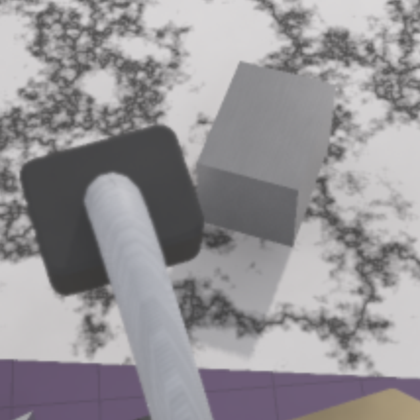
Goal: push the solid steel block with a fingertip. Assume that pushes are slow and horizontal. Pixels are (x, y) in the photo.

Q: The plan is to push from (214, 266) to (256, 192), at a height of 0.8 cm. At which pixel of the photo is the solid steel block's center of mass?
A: (266, 153)

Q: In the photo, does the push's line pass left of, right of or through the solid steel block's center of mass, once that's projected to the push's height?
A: Through it

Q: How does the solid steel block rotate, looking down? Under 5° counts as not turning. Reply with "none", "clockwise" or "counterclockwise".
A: none
